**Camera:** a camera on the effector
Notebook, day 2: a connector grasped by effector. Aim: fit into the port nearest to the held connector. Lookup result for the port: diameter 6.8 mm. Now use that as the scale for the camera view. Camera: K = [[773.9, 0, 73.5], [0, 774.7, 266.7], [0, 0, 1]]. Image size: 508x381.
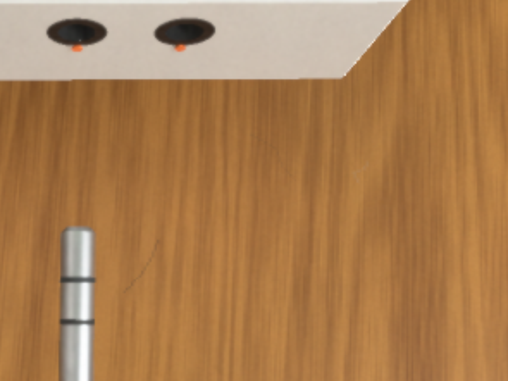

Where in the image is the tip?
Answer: [78, 227]
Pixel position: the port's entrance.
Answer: [76, 32]
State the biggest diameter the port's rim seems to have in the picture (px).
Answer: 37
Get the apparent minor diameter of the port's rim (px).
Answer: 17
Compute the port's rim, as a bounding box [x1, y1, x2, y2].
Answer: [58, 24, 95, 40]
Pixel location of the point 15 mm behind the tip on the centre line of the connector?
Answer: [77, 310]
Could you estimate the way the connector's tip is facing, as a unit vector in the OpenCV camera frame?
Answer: [0.02, -1.00, 0.04]
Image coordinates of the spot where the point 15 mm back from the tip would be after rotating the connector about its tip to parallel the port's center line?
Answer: [78, 310]
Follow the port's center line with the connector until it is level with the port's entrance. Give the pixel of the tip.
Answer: [78, 46]
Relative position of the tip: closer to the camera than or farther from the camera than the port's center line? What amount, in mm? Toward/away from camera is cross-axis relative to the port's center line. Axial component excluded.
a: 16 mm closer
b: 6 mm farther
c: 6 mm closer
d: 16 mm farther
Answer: b
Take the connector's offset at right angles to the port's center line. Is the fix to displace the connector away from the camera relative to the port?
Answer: No
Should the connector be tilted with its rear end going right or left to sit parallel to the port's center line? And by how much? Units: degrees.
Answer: 1° right
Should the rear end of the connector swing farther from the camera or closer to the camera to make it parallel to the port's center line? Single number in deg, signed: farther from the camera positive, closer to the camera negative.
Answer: -7
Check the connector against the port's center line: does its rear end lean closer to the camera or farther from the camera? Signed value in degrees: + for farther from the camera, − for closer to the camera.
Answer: 7
